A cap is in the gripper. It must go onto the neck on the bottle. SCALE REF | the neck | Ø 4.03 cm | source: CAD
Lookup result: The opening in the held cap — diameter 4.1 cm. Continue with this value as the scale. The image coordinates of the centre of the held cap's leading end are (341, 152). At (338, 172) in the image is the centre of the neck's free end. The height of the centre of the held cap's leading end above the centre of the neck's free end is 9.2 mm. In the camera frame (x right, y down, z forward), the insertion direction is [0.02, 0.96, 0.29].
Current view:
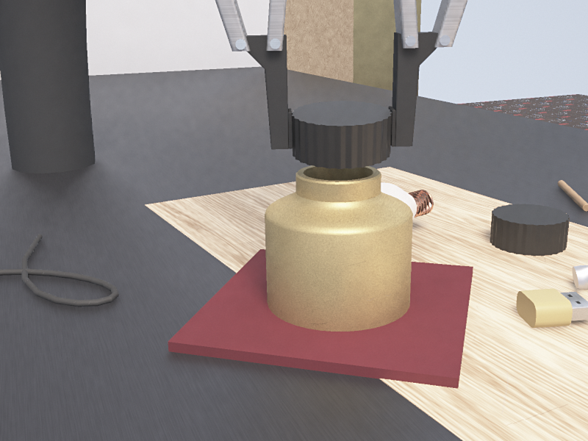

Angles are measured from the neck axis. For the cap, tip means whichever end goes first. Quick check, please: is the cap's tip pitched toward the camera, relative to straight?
No

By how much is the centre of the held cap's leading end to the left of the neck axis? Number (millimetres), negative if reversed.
-1.3

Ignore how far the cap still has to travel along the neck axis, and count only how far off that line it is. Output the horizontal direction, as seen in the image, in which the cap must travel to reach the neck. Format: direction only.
left
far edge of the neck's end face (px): (338, 163)
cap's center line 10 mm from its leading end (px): (341, 132)
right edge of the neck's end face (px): (379, 171)
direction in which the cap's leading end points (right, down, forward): [0.02, 0.92, 0.39]
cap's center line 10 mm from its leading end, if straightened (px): (341, 131)
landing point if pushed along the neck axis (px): (341, 172)
